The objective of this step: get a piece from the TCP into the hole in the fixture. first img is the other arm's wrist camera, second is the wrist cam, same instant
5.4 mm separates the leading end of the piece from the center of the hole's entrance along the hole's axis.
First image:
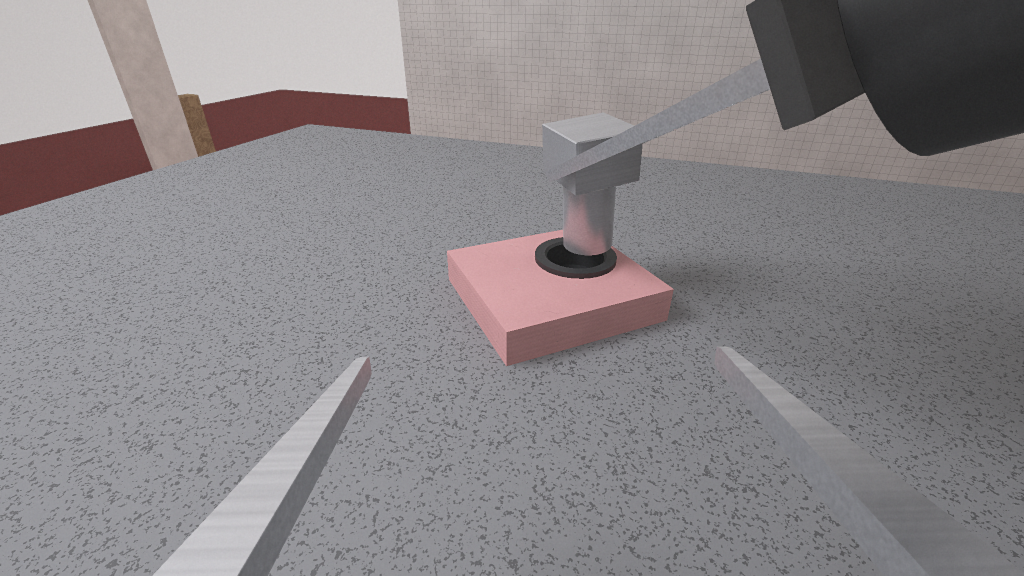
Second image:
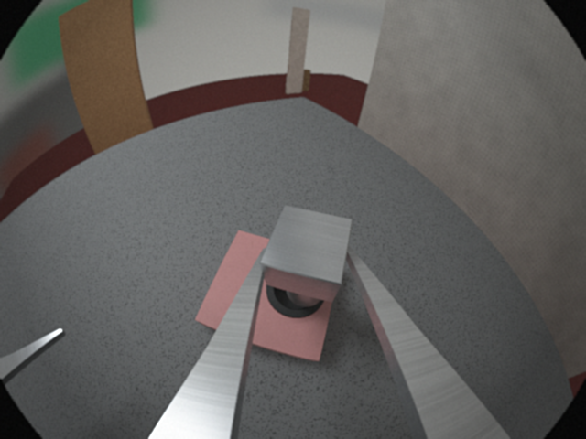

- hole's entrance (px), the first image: [575, 253]
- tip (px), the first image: [587, 242]
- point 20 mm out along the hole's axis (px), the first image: [578, 215]
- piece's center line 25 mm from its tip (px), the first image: [589, 194]
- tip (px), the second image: [305, 289]
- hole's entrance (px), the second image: [296, 288]
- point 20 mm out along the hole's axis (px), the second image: [299, 275]
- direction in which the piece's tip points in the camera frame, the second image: [0.02, 0.63, 0.77]
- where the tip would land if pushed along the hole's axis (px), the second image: [304, 291]
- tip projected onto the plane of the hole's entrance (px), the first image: [586, 252]

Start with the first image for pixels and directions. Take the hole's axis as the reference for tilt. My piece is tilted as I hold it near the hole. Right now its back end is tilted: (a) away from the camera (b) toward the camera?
b

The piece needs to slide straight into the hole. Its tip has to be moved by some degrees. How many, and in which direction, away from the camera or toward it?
5 degrees, toward the camera.

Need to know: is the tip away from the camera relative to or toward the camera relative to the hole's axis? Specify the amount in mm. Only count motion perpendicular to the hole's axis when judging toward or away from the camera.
2.1 mm away

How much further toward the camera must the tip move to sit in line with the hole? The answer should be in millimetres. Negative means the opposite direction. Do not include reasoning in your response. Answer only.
2.1

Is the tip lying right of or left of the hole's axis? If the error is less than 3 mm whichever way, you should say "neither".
right

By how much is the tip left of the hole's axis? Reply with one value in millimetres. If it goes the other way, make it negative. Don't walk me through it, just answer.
-5.3

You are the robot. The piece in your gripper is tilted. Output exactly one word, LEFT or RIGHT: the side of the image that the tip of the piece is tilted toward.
RIGHT

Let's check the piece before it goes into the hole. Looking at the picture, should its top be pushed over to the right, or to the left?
Right
